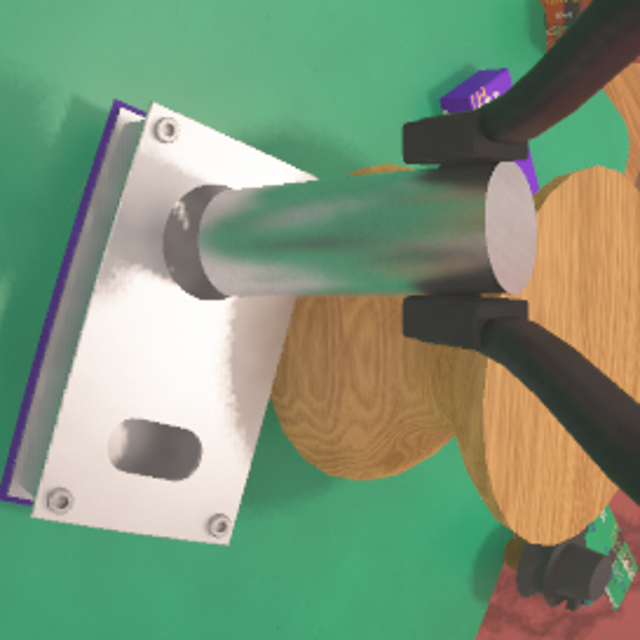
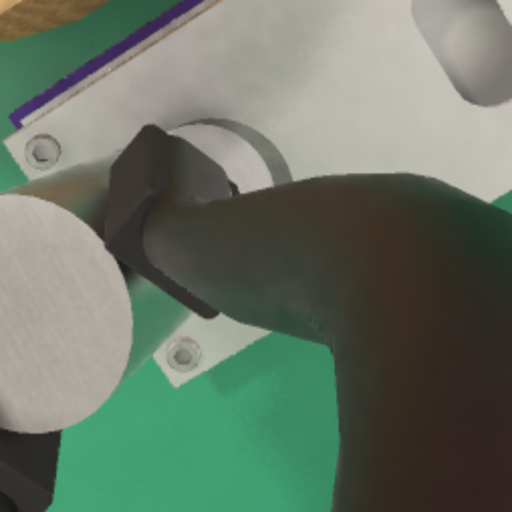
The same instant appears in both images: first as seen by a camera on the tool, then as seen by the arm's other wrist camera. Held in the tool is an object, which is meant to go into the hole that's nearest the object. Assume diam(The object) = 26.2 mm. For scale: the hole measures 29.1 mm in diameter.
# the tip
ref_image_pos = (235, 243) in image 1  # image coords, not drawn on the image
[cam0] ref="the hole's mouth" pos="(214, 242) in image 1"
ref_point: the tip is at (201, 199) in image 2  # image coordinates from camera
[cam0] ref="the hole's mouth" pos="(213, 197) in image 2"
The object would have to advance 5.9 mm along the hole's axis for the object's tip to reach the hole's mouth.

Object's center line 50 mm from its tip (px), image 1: (417, 232)
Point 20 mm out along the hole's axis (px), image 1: (261, 246)
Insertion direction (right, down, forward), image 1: [-0.61, -0.03, 0.79]
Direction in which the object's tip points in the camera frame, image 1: [-0.79, 0.05, 0.61]
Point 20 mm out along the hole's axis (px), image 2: (211, 233)
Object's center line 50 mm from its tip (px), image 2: (93, 267)
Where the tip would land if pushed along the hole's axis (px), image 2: (202, 189)
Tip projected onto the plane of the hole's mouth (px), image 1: (223, 242)
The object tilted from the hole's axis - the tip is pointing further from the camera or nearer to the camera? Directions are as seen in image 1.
Nearer
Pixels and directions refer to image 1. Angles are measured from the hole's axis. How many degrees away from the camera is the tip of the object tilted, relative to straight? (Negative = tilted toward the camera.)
-15°
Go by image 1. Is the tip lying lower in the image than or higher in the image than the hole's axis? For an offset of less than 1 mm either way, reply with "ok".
ok
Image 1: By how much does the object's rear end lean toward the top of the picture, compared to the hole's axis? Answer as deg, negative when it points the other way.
6
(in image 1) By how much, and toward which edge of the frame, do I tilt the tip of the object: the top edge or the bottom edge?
6° toward the top edge
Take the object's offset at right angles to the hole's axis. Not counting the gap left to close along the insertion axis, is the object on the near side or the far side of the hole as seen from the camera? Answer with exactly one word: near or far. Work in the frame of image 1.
far
